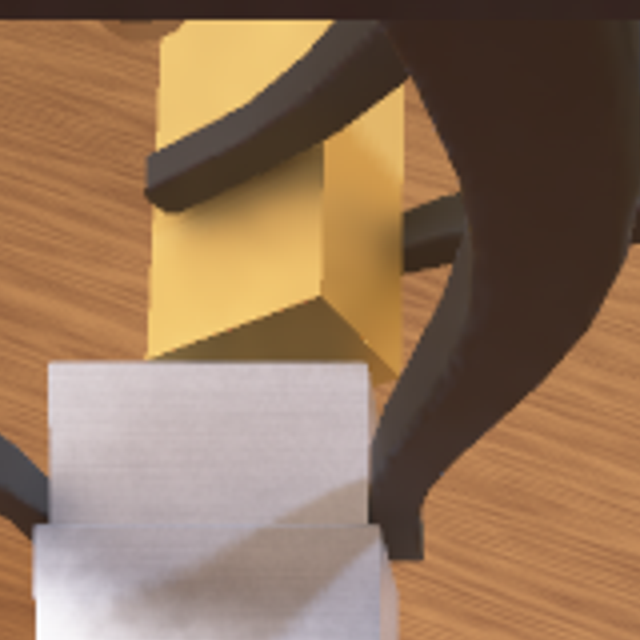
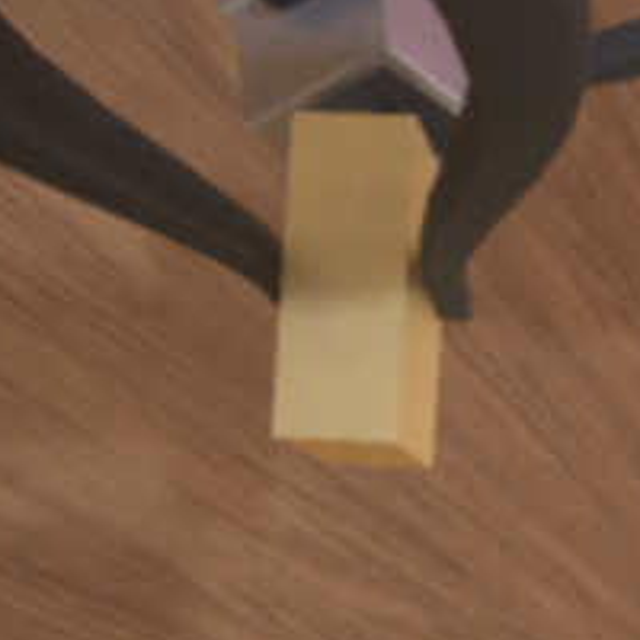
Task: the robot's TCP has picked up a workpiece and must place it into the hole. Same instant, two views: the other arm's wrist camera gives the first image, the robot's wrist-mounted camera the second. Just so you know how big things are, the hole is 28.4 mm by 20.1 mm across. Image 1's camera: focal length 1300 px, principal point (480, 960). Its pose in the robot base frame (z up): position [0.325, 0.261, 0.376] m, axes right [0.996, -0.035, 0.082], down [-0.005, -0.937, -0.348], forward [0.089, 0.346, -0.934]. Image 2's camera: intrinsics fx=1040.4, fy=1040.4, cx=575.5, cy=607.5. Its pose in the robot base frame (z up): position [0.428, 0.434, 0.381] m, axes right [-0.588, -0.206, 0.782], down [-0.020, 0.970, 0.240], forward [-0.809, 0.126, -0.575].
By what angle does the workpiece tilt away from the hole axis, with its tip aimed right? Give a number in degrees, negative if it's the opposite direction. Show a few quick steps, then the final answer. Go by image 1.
Tip at (275, 368)
30 mm back along its center line: (281, 162)
If it were straight, that would be at (273, 128)
The difference has a component of 8.3 px right
At about 7.81 px/mm, that's 8.3 / 7.81 = 1.1 mm
Its tail end leans asin(1.1 / 30) = 2° that way, so its tip points left
Answer: -2
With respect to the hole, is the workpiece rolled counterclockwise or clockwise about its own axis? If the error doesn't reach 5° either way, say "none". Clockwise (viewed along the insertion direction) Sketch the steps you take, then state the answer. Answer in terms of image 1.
Across its tip, its midline runs from (193, 397) to (362, 338)
Matched to the hole, that would run from (171, 368) to (378, 368)
So it's rolled about 28° clockwise
Answer: Clockwise
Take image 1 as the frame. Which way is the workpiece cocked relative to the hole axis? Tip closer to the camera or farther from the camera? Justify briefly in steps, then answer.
Tip at (275, 368)
30 mm back along its center line: (281, 162)
If it were straight, that would be at (273, 128)
The difference has a component of 27.1 px farther from the camera
At about 4.35 px/mm, that's 27.1 / 4.35 = 6.2 mm
Its tail end leans asin(6.2 / 30) = 12° that way, so its tip points closer to the camera
Answer: Closer
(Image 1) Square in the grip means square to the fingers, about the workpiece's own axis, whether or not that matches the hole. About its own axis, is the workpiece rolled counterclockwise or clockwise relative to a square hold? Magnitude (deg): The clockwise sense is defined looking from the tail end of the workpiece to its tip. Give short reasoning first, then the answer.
Across its tip, its midline runs from (193, 397) to (362, 338)
Square in the fingers, that would run from (198, 400) to (358, 334)
So it's rolled about 4° counterclockwise
Answer: 4° counterclockwise
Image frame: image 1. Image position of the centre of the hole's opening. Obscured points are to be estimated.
(231, 406)
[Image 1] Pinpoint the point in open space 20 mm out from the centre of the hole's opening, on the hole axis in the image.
(229, 247)
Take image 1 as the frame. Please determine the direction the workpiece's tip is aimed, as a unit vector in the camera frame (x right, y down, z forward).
[0.00, 0.99, -0.16]
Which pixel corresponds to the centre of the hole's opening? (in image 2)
(396, 142)
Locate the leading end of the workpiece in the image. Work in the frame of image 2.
(377, 154)
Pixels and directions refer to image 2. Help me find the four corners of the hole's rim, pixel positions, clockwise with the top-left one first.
(288, 129), (384, 76), (496, 154), (406, 196)
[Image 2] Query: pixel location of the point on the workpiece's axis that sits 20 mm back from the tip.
(369, 279)
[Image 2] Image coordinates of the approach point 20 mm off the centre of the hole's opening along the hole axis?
(409, 258)
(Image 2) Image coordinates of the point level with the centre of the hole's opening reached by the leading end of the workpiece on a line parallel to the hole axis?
(374, 126)
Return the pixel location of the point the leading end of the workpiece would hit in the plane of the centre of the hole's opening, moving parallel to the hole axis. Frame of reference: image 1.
(275, 405)
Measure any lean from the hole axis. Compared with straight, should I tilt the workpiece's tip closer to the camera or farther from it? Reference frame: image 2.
Farther from the camera.
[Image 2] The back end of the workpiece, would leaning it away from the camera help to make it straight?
No
